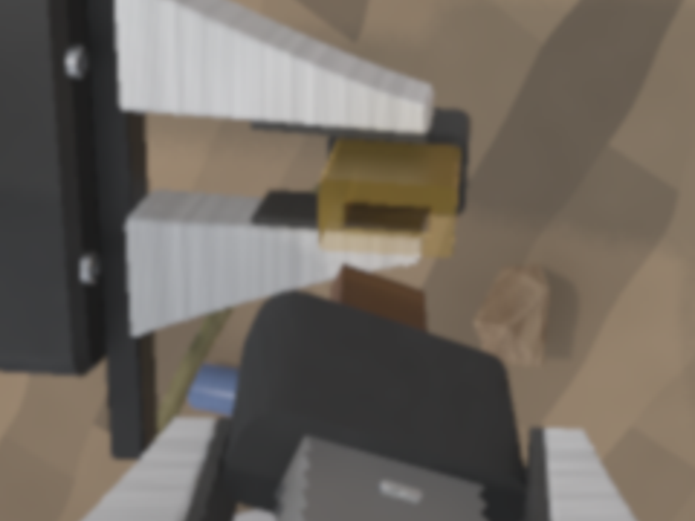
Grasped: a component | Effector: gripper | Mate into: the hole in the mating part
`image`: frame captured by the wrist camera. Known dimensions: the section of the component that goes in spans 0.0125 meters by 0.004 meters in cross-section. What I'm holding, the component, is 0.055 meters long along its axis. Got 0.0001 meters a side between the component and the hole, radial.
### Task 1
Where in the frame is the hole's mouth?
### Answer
[387, 218]
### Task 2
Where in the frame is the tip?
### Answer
[378, 287]
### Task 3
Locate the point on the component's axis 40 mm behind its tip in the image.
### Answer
[381, 475]
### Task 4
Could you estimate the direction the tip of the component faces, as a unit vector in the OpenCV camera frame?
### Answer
[-0.18, -0.46, 0.87]
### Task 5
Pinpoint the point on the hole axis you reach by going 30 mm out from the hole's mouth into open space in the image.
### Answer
[366, 307]
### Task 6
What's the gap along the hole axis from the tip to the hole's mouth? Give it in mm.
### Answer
11.4 mm
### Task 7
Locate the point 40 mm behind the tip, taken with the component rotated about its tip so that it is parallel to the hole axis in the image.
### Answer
[344, 442]
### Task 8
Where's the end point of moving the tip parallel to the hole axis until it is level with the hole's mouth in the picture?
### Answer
[385, 255]
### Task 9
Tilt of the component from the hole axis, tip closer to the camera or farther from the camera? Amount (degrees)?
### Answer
Closer, 5°
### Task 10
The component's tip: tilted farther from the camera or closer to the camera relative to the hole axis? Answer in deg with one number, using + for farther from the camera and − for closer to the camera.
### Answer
-5
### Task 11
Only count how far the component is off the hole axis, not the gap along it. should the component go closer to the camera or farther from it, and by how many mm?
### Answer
closer to the camera, 5.9 mm
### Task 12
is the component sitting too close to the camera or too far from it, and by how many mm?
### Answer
too far from the camera, 5.9 mm
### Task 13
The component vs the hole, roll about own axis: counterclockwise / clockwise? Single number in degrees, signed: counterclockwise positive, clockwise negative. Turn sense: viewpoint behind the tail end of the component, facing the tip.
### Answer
-22
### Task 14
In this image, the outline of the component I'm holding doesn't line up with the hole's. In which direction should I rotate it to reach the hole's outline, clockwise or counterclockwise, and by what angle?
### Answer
Counterclockwise, 22°.
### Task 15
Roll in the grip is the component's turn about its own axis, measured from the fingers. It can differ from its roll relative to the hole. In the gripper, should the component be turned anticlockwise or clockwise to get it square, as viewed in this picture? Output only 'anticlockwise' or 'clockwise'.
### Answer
anticlockwise
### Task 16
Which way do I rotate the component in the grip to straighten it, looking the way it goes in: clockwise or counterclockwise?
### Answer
counterclockwise
